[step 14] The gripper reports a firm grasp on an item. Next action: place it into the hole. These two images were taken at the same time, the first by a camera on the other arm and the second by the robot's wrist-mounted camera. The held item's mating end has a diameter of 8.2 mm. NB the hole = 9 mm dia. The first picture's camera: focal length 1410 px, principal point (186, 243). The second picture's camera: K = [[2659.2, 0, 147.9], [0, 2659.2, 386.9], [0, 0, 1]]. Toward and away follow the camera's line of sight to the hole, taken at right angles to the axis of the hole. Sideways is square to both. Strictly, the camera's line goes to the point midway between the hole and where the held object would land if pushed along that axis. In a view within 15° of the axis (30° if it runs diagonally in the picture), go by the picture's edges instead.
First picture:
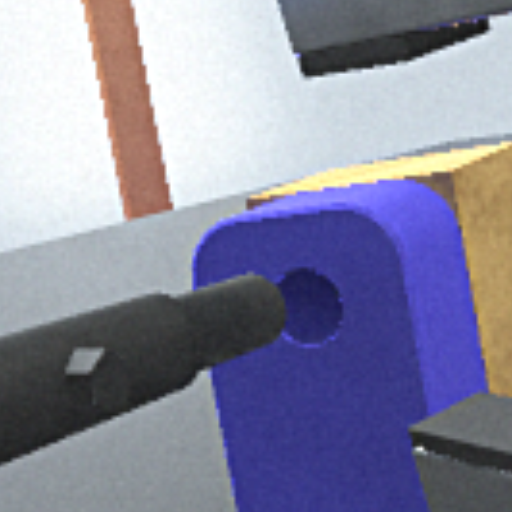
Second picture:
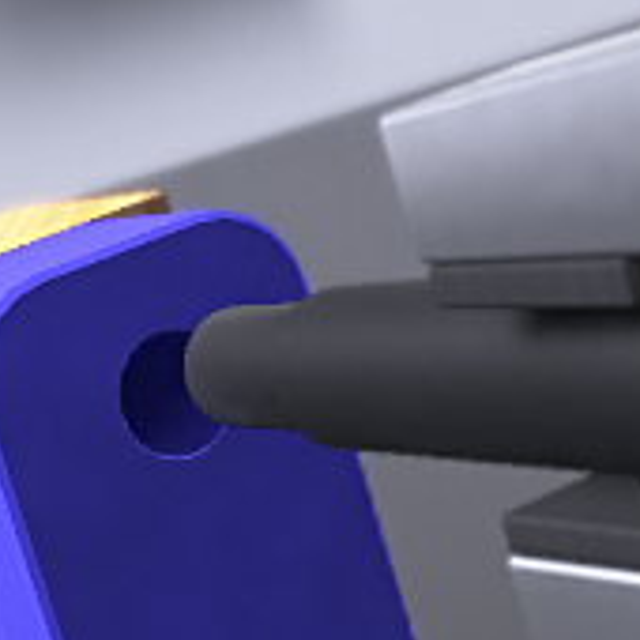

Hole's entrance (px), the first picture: (306, 307)
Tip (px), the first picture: (256, 309)
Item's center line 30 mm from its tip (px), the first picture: (77, 372)
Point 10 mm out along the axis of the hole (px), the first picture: (267, 328)
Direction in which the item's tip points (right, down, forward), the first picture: [0.59, -0.16, 0.79]
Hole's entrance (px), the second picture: (177, 394)
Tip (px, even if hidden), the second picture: (238, 366)
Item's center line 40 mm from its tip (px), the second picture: (531, 368)
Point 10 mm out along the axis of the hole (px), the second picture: (247, 396)
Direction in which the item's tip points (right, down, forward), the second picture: [-0.36, -0.01, 0.93]
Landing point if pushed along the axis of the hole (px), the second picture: (162, 365)
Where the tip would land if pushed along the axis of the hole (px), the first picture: (298, 288)
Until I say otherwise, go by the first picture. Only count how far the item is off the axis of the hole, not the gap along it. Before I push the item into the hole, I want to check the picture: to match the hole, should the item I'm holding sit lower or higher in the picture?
lower
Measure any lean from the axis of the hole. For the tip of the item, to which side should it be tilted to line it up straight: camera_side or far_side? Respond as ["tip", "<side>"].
["tip", "far_side"]
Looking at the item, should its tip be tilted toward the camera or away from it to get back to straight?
away
